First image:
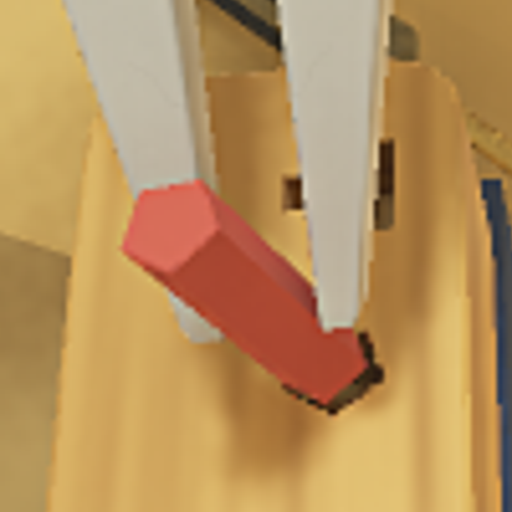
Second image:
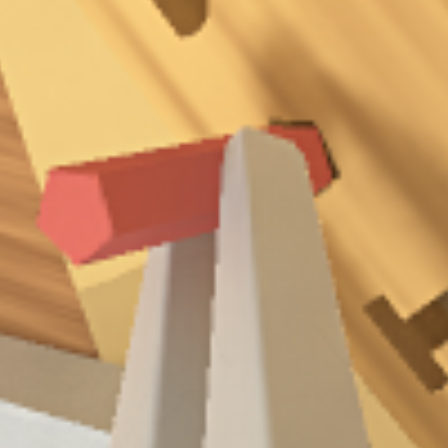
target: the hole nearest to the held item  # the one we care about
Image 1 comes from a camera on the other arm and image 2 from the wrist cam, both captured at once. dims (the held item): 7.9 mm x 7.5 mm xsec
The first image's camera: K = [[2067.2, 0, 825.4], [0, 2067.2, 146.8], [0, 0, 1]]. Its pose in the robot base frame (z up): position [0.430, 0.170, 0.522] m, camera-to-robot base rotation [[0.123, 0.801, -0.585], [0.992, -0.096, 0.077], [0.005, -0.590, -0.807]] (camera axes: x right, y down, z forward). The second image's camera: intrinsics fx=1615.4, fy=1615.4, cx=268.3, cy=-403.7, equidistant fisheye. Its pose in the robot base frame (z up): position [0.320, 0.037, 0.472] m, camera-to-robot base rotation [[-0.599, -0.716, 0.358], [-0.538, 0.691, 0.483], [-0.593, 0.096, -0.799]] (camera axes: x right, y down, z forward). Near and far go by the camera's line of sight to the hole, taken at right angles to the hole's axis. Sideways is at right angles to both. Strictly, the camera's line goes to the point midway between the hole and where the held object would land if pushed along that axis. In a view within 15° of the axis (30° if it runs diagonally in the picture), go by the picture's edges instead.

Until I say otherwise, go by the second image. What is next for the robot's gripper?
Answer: Tilt the held item's tail end 10° down in the image and 10° away from the camera, pivoting on its tip. Move the held item 0.6 mm away from the camera. Then guide it straight in.
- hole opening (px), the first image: x=334, y=369
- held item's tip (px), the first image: x=325, y=361
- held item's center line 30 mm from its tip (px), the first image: x=173, y=227
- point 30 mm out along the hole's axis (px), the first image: x=262, y=173
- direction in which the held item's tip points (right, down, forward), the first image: [0.17, 0.43, 0.89]
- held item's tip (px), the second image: x=296, y=163
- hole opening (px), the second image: x=297, y=159
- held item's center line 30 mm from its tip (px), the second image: x=79, y=213
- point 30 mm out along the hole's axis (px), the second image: x=74, y=292
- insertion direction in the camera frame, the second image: [0.59, -0.10, 0.80]
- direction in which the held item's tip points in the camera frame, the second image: [0.56, 0.15, 0.81]
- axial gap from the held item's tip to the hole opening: 1.1 mm
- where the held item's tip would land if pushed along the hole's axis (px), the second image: x=303, y=158
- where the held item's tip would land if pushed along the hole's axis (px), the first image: x=327, y=367
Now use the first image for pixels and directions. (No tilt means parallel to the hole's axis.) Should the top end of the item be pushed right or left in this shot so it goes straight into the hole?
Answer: Right.
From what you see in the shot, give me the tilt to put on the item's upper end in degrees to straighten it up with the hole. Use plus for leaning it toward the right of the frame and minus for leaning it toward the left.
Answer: 13°
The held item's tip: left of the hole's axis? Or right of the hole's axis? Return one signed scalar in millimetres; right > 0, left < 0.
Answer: -0.5
